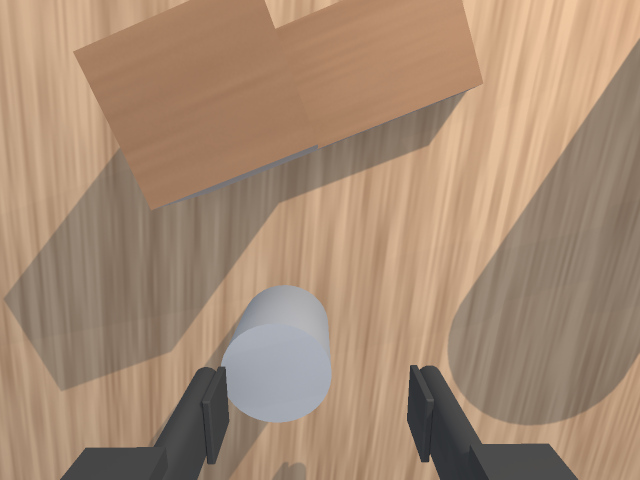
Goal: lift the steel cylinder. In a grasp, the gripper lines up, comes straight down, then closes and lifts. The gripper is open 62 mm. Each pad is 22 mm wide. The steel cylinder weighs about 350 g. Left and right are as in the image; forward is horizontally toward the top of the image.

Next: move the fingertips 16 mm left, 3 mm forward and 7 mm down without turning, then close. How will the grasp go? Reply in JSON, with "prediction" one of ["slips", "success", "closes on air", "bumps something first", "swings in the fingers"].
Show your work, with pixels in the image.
Open fingertips: [188, 373] and [359, 371]
Their height above the table: 34 mm
Way in: clear.
The fingers overlap it by 4 mm from their tips.
Width at the pads: 38 mm
Once gripped, the pads press on it head-on.
Weight: about 350 g
Center of mass: [281, 346], 1 mm horizontally from the middle of where it's gripped
The pads can hold that.
Answer: {"prediction": "success"}

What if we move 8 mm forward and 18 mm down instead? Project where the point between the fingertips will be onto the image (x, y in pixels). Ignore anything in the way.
[317, 345]

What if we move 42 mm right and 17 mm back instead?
[435, 435]

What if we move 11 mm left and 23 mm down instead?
[289, 356]

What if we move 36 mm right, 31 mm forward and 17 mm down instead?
[415, 290]

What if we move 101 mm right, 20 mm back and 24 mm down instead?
[555, 397]
